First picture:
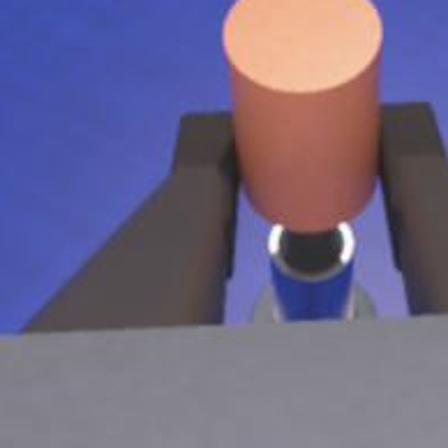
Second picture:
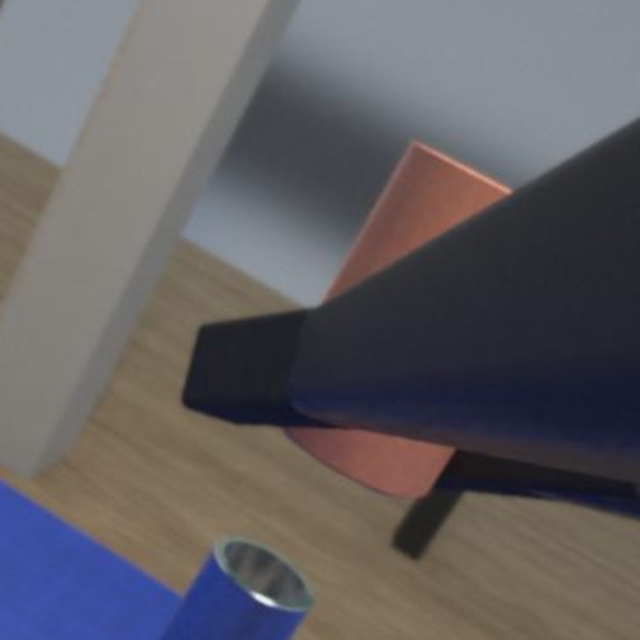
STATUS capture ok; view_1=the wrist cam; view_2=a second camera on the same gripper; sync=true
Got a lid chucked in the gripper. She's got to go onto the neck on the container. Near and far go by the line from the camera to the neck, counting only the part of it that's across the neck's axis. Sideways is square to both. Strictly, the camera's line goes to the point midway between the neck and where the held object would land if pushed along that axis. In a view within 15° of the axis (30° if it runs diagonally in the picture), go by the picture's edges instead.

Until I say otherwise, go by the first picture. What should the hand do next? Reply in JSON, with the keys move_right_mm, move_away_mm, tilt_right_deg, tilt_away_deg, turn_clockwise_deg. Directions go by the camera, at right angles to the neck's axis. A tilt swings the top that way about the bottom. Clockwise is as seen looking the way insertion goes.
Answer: {"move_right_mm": 0.0, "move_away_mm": 0.2, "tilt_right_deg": 1, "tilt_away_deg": 0, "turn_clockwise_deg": 0}
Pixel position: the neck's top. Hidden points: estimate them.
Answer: (311, 243)
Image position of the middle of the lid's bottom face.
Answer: (309, 175)
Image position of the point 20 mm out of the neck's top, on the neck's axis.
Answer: (308, 142)
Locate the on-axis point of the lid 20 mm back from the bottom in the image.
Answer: (303, 59)
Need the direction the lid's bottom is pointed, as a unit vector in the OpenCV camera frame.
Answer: [0.04, 0.65, 0.76]
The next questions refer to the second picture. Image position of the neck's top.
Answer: (265, 571)
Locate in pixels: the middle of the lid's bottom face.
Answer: (345, 445)
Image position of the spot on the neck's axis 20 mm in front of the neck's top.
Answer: (379, 385)
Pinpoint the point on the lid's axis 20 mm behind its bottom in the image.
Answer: (472, 237)
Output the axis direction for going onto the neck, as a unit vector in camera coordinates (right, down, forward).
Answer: [-0.44, 0.83, 0.33]
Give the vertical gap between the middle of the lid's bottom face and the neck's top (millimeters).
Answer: 14 mm
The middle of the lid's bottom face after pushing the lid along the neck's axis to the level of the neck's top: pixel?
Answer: (266, 572)
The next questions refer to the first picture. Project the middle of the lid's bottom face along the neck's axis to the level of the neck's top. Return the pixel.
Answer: (311, 244)
